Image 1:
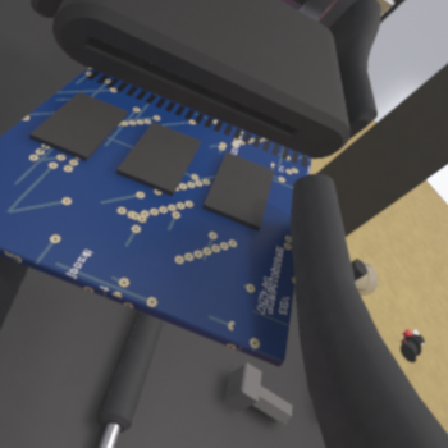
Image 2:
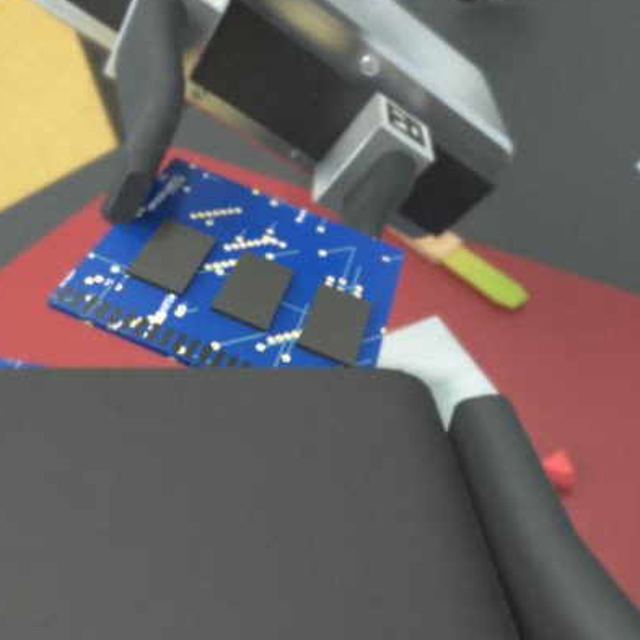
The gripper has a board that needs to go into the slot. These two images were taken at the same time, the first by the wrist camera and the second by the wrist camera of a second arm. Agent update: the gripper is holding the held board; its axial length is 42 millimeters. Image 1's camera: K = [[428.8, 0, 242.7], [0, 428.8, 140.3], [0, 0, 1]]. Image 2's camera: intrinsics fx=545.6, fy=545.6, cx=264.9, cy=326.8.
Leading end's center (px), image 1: (200, 115)
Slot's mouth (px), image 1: (202, 92)
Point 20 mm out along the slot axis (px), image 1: (193, 171)
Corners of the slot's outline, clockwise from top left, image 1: (89, 38), (297, 130), (291, 135), (86, 45)
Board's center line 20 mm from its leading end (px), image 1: (163, 176)
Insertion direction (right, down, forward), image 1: [0.02, -0.78, 0.63]
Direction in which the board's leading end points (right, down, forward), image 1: [0.21, -0.53, 0.82]
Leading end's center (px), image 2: (200, 369)
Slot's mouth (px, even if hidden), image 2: (195, 402)
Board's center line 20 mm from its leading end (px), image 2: (248, 279)
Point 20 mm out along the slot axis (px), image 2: (208, 314)
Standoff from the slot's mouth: 7 mm
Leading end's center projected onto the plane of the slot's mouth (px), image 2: (195, 402)
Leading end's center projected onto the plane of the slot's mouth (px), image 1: (202, 92)
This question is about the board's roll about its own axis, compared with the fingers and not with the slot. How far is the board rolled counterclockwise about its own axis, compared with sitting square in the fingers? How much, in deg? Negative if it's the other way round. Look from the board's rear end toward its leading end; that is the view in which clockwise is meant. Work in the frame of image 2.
-19
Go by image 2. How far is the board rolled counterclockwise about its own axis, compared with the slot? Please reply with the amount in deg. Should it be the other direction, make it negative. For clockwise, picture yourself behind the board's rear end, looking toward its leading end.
15
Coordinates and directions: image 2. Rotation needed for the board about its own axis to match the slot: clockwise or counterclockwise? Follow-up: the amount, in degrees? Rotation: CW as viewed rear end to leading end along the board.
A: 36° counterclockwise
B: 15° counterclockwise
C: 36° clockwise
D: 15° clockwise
D
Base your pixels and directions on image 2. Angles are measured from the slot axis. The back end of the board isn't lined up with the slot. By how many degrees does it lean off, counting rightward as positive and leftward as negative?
+17°
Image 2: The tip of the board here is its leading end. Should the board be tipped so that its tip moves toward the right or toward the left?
Its tip should move toward the right.
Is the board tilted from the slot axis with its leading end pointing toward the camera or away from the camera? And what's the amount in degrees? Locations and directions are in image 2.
13° away
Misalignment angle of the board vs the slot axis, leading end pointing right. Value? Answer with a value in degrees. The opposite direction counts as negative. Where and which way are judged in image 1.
13
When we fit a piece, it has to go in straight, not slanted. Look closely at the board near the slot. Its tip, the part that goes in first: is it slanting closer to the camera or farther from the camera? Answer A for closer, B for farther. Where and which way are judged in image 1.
B
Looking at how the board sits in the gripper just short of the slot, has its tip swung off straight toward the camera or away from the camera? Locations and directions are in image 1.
Its tip has swung 16° away from the camera.
